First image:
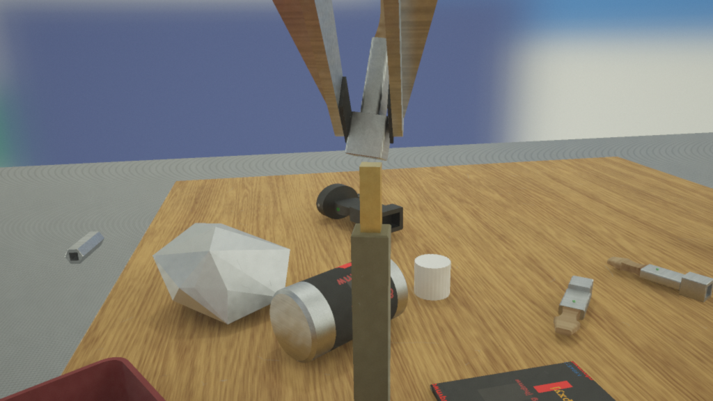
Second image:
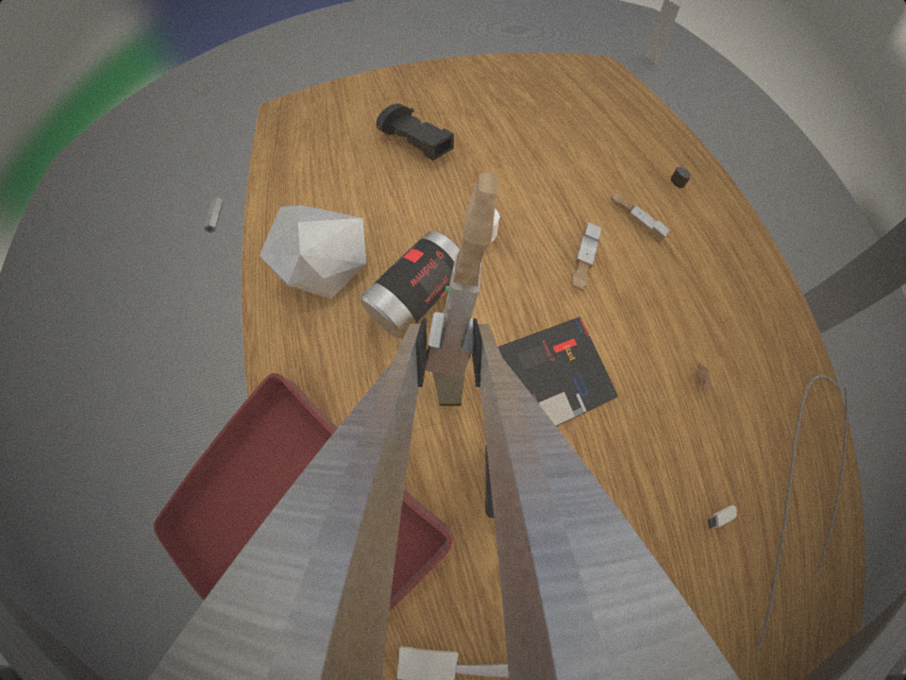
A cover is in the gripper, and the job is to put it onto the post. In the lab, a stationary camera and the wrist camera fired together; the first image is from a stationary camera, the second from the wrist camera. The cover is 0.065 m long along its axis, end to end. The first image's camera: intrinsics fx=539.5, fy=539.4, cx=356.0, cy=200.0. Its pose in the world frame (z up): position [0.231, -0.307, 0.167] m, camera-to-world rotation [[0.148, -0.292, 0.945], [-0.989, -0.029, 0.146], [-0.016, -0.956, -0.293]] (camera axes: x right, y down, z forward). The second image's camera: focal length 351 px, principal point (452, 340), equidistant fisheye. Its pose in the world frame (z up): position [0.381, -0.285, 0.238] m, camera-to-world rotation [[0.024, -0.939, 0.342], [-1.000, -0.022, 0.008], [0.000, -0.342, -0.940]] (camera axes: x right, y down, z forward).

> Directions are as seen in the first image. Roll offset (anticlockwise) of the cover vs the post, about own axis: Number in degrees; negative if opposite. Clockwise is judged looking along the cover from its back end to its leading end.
-7

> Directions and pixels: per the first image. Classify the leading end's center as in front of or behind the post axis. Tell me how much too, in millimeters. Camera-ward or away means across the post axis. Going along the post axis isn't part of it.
in front, 11.0 mm

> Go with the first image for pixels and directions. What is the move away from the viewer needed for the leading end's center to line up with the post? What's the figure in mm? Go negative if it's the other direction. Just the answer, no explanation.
11.0

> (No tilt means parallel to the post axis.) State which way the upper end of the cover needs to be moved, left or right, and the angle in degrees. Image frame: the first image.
Left, 10 degrees

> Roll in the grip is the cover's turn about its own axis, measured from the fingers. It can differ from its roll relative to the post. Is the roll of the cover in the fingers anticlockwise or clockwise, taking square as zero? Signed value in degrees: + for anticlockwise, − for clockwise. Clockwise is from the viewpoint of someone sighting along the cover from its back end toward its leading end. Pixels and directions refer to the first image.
-6

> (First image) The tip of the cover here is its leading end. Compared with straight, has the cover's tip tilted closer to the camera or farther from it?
Closer to the camera.

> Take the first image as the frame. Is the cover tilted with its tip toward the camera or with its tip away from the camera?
It's tilted 14° with its tip toward the camera.
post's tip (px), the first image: (370, 164)
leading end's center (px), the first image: (366, 157)
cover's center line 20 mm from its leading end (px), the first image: (375, 100)
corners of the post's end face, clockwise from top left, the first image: (361, 161), (381, 162), (380, 166), (359, 166)
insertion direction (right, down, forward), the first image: [0.02, 0.96, 0.29]
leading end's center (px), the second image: (446, 357)
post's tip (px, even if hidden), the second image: (447, 332)
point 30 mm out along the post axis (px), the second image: (446, 293)
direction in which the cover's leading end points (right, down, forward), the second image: [-0.14, 0.57, 0.81]
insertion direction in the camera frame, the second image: [0.00, 0.34, 0.94]
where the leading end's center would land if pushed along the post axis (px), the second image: (446, 362)
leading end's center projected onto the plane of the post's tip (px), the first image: (366, 171)

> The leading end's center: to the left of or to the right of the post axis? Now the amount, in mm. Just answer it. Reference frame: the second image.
left, 1.0 mm

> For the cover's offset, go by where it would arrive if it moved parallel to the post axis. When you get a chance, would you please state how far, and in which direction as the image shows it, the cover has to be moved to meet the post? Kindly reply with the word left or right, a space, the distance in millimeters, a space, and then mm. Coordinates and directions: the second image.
right 1.0 mm
